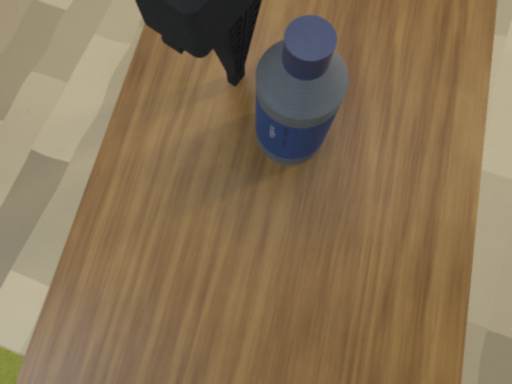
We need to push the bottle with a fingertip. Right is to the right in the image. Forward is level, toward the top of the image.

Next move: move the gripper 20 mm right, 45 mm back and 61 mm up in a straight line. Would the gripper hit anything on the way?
Yes
